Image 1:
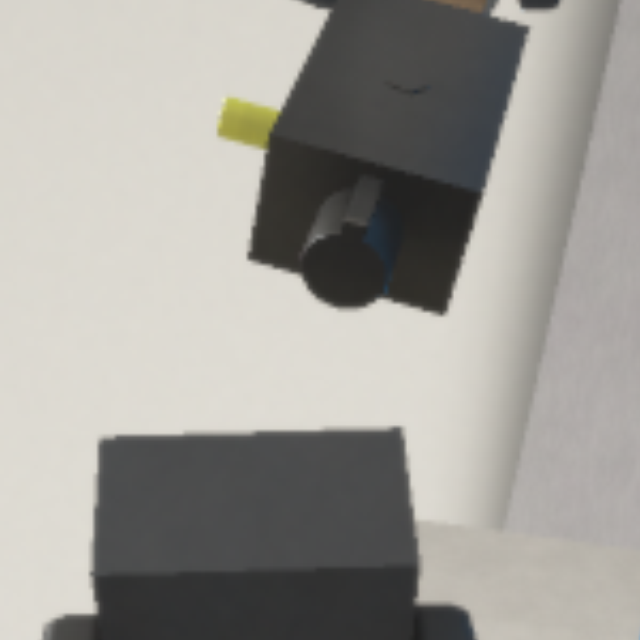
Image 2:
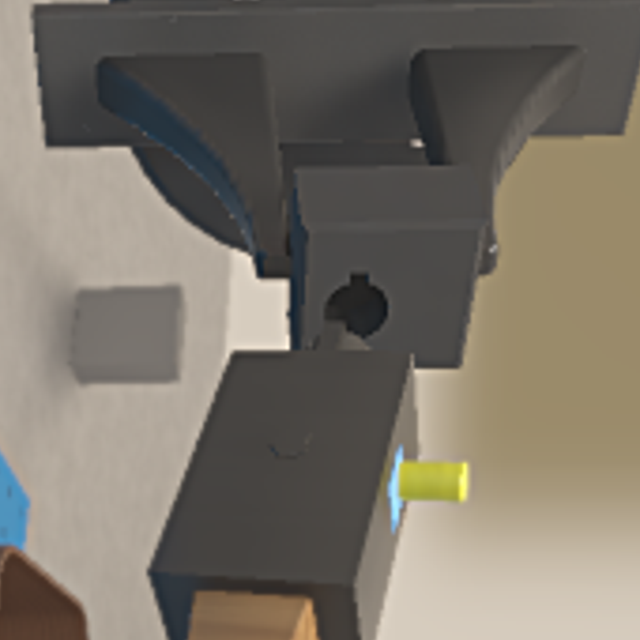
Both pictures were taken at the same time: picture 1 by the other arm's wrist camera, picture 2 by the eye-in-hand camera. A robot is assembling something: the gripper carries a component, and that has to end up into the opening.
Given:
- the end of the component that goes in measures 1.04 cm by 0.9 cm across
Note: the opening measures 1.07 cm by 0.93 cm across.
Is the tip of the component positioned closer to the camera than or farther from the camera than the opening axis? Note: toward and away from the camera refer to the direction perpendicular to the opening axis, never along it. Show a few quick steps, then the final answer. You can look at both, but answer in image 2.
Image 2: tip at (339, 359), opening at (356, 311)
Image 1: tip at (343, 272), opening at (300, 527)
Let g be the gap along the axis, d the offset away from image 2's camera, and s the offset to the right in image 2
s ≈ -3.1 mm
In image 2 it looks 5.2 mm out along the axis: 0.55 g + 0.84 d + 0.01 s = 5.2
In image 1 it looks 24.4 mm out along the axis: 0.74 g - 0.64 d + 0.17 s = 24.4
Solving: g = 24.9 mm, d = -10.1 mm
Final answer: closer
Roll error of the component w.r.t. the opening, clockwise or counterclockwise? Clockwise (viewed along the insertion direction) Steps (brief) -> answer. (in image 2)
Across its tip, its midline runs from (306, 359) to (373, 360)
Matched to the opening, that would run from (306, 355) to (373, 364)
So it's rolled about 10° counterclockwise
Final answer: counterclockwise
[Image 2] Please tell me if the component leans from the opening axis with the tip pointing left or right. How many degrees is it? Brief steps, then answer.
Tip at (339, 359)
30 mm back along its center line: (288, 529)
If it were straight, that would be at (364, 520)
The difference has a component of 77.1 px left
At about 9.15 px/mm, that's 77.1 / 9.15 = 8.4 mm
Its tail end leans asin(8.4 / 30) = 16° that way, so its tip points right
Final answer: right, 16 degrees
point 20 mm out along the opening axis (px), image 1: (291, 378)
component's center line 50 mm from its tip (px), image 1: (430, 41)
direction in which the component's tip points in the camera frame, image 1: [-0.25, 0.71, -0.66]
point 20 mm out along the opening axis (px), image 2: (370, 395)
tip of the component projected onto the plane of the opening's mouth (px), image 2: (323, 254)
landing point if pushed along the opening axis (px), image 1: (361, 455)
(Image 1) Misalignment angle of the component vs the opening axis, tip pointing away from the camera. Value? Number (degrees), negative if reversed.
-5
